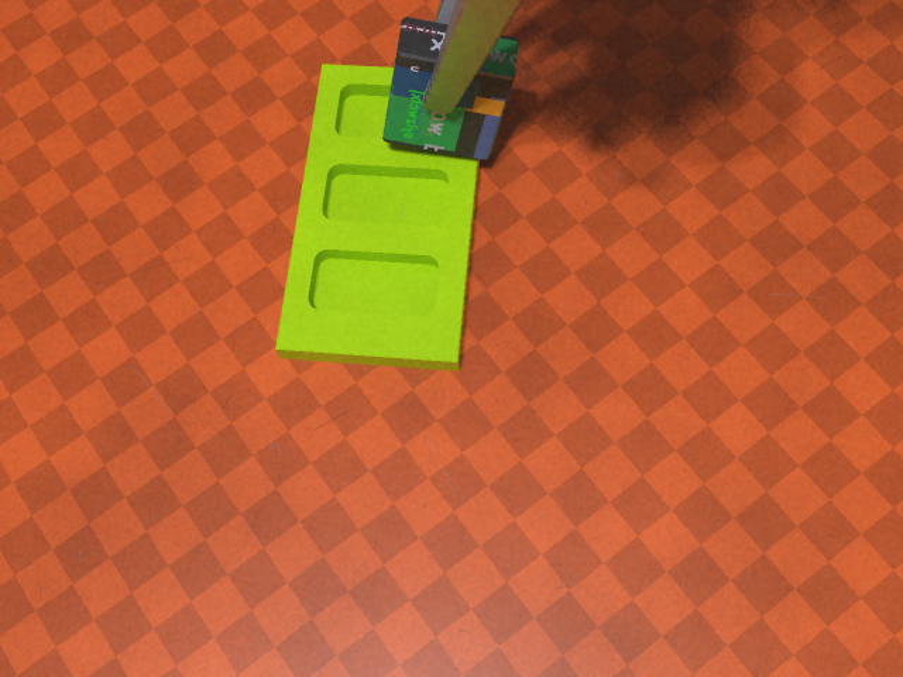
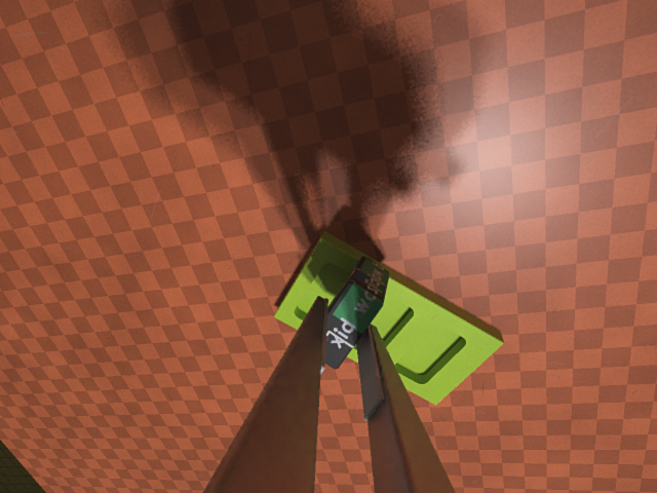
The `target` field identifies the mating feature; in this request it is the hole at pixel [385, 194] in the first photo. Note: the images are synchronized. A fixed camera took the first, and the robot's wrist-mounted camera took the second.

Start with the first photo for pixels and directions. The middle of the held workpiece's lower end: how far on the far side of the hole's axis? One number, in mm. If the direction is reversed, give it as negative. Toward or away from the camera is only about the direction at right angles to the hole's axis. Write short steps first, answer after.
The first photo: leading end at (437, 133), hole at (385, 194)
The second photo: leading end at (357, 292), hole at (378, 327)
Let g be the gap along the axis, d the offset away from the first photo's camera, and s the offset to the right in the first photo
s ≈ 16.8 mm
In the first photo it looks 12.8 mm out along the axis: 0.49 g + 0.87 d - 0.05 s = 12.8
In the second photo it looks -12.5 mm out along the axis: 0.63 g - 0.17 d - 0.76 s = -12.5
Solving: g = 4.0 mm, d = 13.4 mm
Answer: 13.4
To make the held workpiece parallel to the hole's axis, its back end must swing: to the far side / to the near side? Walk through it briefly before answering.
Leading end at (437, 133)
10 mm back along its center line: (443, 109)
If it were straight, that would be at (435, 113)
The difference has a component of 3.3 px to the far side
At about 3.27 px/mm, that's 3.3 / 3.27 = 1.0 mm
Its back end leans asin(1.0 / 10) = 6° that way, so its leading end points to the near side
Answer: Near side
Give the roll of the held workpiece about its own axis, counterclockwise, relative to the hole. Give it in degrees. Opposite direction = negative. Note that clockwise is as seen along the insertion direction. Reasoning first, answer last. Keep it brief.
Across its leading end, its midline runs from (387, 124) to (488, 142)
Matched to the hole, that would run from (387, 124) to (488, 142)
So it's rolled about 0°
Answer: 0
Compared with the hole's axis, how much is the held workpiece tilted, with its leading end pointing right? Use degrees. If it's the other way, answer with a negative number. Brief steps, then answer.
Leading end at (437, 133)
10 mm back along its center line: (443, 109)
If it were straight, that would be at (435, 113)
The difference has a component of 9.0 px right
At about 3.82 px/mm, that's 9.0 / 3.82 = 2.4 mm
Its back end leans asin(2.4 / 10) = 14° that way, so its leading end points left
Answer: -14
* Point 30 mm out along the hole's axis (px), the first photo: (371, 134)
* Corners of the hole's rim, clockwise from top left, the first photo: (329, 163), (449, 169), (443, 227), (320, 219)
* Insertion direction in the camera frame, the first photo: [0.05, 0.35, 0.93]
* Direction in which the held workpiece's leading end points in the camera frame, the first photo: [-0.17, 0.47, 0.86]
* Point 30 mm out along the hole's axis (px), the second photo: (372, 380)
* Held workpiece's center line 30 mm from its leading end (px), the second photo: (344, 322)
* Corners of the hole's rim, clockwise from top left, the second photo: (381, 291), (417, 311), (375, 360), (342, 341)
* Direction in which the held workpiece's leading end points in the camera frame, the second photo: [0.20, -0.20, 0.96]
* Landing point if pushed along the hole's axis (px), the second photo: (358, 287)
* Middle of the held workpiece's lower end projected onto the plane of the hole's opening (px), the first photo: (438, 141)
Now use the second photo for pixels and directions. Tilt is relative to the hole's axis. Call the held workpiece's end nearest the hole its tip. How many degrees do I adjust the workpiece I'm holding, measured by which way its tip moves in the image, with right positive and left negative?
-3°
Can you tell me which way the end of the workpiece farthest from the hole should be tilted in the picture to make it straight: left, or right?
Right
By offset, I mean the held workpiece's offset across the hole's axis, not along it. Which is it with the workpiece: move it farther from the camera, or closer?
Move it farther from the camera, 18.8 mm.
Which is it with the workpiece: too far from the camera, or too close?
Too close to the camera, 18.8 mm.
